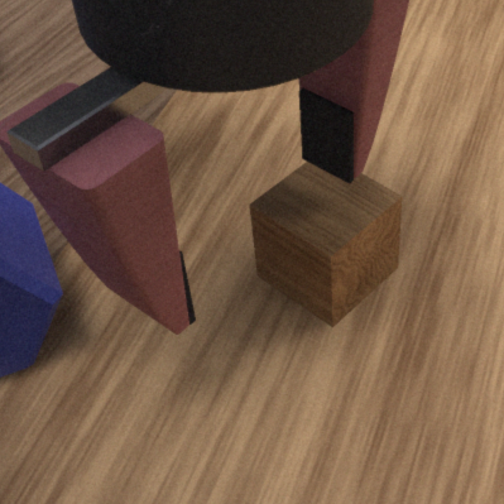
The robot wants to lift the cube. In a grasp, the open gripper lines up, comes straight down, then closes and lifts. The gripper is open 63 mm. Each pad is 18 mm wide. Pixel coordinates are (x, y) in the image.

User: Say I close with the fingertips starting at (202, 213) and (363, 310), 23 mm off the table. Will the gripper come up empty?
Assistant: No
